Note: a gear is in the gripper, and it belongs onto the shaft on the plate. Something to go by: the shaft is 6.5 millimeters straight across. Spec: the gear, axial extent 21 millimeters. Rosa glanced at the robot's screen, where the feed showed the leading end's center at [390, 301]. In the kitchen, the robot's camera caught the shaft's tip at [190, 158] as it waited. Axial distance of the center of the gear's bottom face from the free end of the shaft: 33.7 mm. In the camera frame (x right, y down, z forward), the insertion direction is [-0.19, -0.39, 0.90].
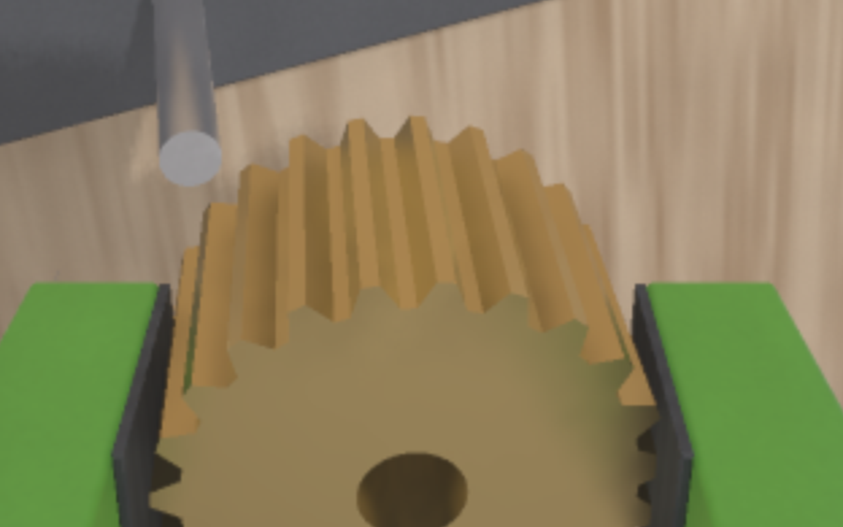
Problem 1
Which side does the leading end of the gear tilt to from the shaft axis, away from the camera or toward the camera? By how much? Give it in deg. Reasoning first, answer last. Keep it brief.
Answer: Leading end at [390, 301]
20 mm back along its center line: [411, 484]
If it were straight, that would be at [443, 475]
The difference has a component of 2.8 px away from the camera
At about 11.35 px/mm, that's 2.8 / 11.35 = 0.2 mm
Its tail end leans asin(0.2 / 20) = 1° that way, so its leading end points toward the camera
So: Toward, 1°

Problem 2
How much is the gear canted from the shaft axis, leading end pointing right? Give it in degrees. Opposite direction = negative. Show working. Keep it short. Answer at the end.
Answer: Leading end at [390, 301]
20 mm back along its center line: [411, 484]
If it were straight, that would be at [443, 475]
The difference has a component of 33.7 px left
At about 14.83 px/mm, that's 33.7 / 14.83 = 2.3 mm
Its tail end leans asin(2.3 / 20) = 7° that way, so its leading end points right
So: 7

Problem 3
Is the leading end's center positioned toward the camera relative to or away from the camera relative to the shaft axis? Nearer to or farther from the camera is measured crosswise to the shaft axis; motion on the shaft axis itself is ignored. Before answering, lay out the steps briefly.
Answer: Leading end at [390, 301], shaft at [190, 158]
Gap along the axis ≈ 33.7 mm
Pushed straight on, it lands at [333, 113]
Its miss has a component of 17.1 px toward the camera
Scale that way ≈ 8.45 px/mm
Offset = 17.1 / 8.45 = 2.0 mm
So: Toward
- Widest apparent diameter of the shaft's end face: 63 px
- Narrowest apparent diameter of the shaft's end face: 55 px
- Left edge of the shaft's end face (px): [159, 165]
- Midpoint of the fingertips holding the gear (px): [402, 365]
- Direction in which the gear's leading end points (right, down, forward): [-0.08, -0.42, 0.91]
